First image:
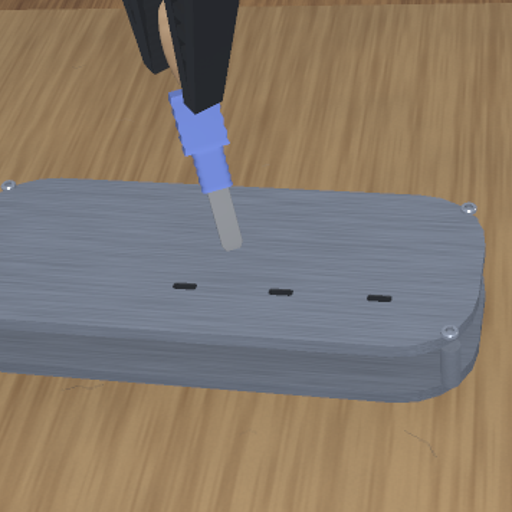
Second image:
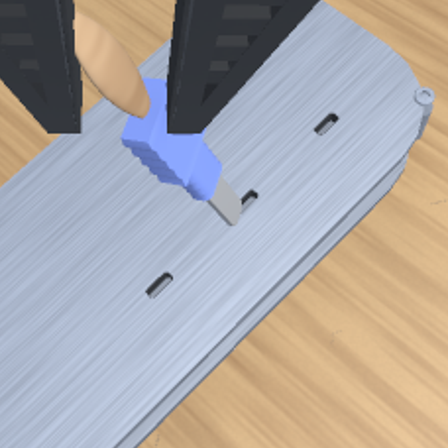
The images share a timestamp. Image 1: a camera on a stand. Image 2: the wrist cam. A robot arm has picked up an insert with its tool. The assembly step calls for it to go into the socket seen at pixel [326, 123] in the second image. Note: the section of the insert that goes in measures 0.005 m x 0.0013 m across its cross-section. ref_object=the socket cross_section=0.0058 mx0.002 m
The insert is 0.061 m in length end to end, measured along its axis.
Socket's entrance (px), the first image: (379, 298)
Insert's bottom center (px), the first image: (233, 248)
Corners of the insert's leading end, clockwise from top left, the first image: (226, 250), (240, 246), (241, 247), (226, 251)
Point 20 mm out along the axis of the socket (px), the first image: (374, 235)
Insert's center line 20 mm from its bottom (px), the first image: (212, 171)
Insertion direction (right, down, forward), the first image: [0.07, 0.74, 0.67]
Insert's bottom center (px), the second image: (237, 215)
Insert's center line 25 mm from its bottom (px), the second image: (185, 155)
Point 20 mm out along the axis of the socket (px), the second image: (333, 75)
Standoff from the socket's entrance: 1.90 cm
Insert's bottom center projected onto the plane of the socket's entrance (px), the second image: (241, 248)
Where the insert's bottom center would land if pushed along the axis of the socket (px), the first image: (244, 307)
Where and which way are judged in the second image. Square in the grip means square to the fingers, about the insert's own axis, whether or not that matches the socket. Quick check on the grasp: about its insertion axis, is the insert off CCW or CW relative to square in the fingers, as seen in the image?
CW
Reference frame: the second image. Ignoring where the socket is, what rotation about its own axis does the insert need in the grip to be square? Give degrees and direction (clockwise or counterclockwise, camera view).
21° counterclockwise
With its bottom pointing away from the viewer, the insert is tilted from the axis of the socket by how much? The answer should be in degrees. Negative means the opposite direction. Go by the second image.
-1
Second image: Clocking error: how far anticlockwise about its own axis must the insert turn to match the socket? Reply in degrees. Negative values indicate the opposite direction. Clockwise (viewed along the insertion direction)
-27
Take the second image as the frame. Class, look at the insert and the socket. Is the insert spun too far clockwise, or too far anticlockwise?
anticlockwise
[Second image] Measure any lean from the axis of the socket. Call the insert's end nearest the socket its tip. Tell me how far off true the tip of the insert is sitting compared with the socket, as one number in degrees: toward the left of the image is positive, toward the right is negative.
-16°
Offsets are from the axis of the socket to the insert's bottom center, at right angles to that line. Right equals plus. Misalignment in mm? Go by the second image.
-16.2 mm
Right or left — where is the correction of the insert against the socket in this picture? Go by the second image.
Right
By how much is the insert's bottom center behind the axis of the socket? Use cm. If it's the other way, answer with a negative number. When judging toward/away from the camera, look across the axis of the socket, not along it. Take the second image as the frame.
-2.90
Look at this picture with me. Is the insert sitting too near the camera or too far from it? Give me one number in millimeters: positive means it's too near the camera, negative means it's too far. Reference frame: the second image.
+29.0 mm
